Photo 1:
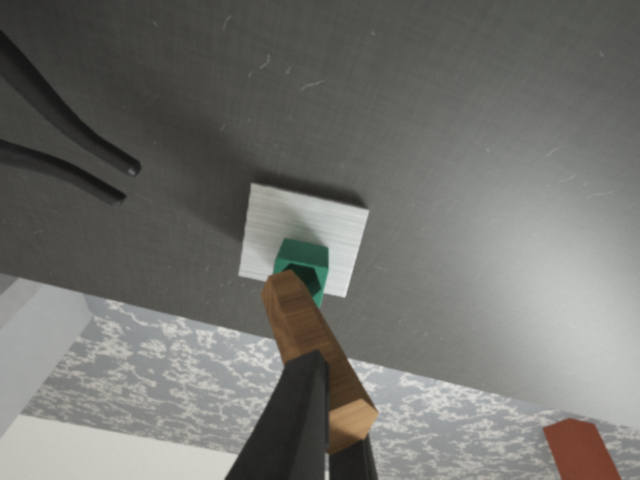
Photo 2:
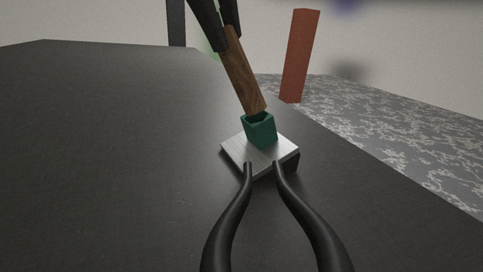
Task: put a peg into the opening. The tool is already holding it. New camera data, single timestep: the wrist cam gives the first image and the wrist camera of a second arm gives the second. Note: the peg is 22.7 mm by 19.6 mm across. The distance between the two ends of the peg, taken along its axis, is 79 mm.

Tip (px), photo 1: (282, 288)
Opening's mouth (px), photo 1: (298, 283)
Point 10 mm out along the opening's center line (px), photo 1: (296, 293)
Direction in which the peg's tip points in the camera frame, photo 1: [-0.36, -0.40, 0.84]
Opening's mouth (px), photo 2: (256, 116)
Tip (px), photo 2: (257, 111)
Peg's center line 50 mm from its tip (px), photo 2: (235, 62)
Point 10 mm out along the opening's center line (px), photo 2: (253, 108)
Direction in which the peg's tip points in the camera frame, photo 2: [0.42, 0.87, 0.27]
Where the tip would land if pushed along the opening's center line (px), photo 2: (259, 119)
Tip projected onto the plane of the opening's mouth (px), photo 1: (285, 280)
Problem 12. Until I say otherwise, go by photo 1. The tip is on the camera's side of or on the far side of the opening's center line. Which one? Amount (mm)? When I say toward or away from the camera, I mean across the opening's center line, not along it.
Camera's side, 0.5 mm
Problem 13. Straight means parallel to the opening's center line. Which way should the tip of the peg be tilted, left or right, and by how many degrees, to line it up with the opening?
Right, 22 degrees
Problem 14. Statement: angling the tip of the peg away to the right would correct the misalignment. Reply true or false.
true
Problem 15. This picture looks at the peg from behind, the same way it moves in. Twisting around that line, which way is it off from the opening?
Counterclockwise.
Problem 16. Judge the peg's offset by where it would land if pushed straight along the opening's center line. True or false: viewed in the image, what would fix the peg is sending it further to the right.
True
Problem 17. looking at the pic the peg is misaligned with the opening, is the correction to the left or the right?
to the right
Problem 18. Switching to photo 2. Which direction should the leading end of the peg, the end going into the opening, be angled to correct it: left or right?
left
